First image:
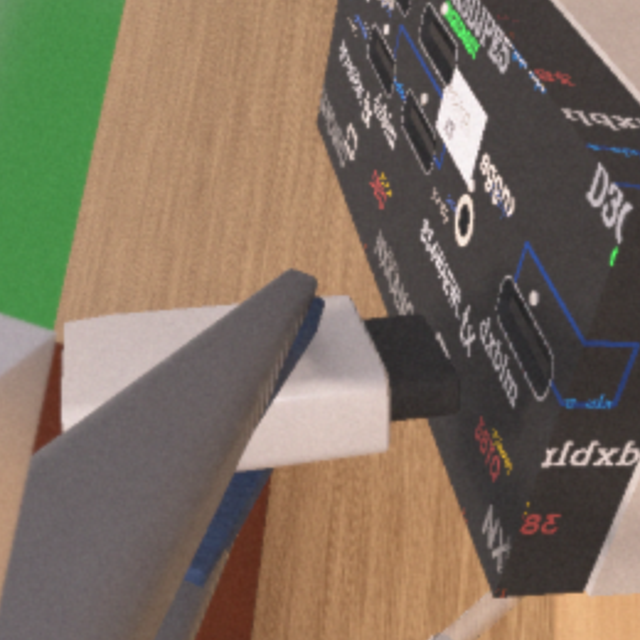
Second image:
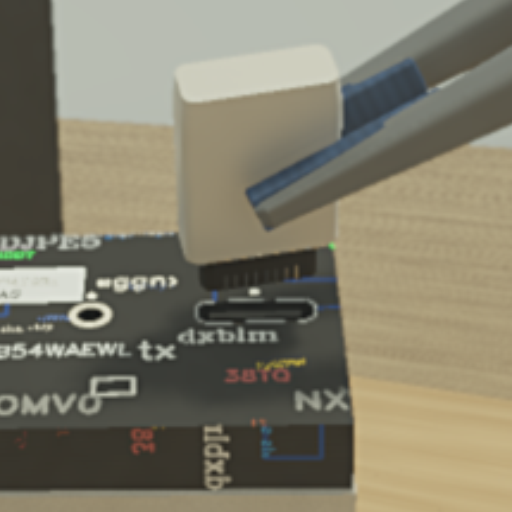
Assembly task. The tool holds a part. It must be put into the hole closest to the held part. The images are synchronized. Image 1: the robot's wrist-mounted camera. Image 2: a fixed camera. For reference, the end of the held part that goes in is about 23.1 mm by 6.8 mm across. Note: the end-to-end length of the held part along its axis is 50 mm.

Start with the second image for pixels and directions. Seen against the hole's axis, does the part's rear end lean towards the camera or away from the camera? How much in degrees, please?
towards, 9.5°
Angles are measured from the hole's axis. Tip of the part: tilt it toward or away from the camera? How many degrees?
Toward, 9.5°
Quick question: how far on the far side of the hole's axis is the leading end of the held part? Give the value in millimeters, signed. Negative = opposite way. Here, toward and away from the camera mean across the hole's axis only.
-5
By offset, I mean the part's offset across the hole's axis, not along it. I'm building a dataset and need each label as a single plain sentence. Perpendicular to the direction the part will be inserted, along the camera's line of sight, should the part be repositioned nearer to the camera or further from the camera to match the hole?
It should be repositioned further from the camera.
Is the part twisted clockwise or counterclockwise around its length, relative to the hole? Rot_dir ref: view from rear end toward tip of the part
counterclockwise
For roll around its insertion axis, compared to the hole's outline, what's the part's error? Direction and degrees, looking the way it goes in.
Counterclockwise 10.3°
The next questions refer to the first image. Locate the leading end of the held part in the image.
[438, 361]
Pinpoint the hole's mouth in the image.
[523, 335]
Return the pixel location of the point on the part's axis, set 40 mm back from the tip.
[148, 392]
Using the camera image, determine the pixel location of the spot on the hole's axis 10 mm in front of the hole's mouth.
[460, 332]
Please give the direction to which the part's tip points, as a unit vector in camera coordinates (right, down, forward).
[0.94, -0.11, 0.33]
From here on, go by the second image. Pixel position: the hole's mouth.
[255, 311]
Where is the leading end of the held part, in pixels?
[257, 274]
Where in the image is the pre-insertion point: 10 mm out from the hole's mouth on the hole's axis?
[254, 270]
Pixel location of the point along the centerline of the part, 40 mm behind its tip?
[256, 115]
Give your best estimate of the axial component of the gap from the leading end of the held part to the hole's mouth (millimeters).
12 mm
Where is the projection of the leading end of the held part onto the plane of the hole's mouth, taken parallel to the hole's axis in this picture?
[258, 324]
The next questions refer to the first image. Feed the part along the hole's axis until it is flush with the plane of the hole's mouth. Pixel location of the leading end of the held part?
[516, 363]
